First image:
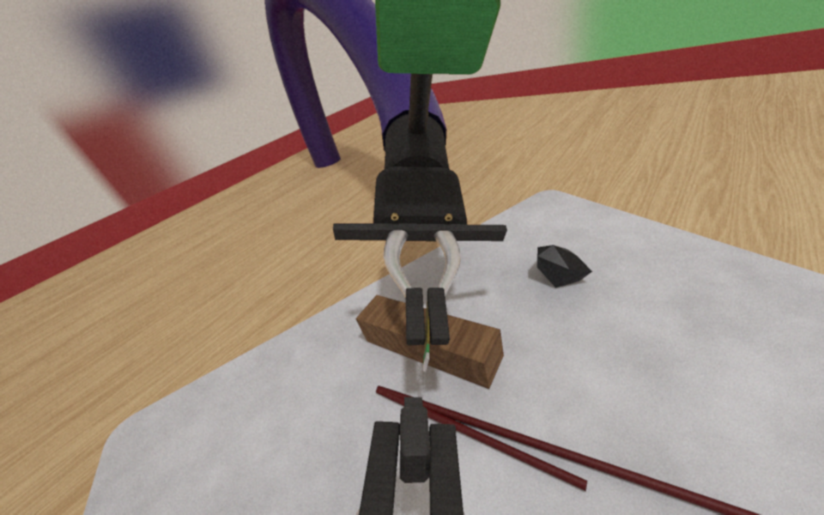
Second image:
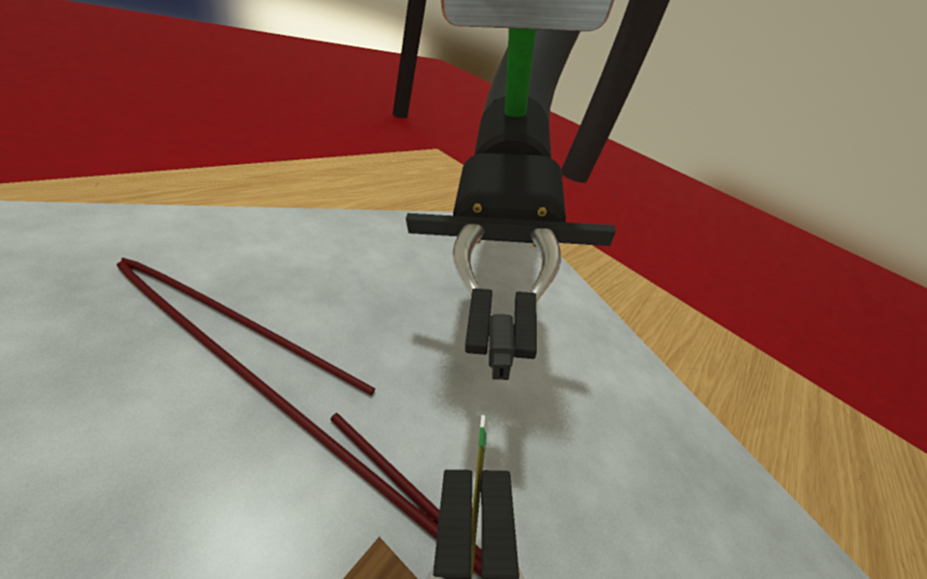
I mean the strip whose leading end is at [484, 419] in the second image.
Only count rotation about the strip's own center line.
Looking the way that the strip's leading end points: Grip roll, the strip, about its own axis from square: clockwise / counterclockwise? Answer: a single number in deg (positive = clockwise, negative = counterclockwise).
-10
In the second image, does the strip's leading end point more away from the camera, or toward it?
Away
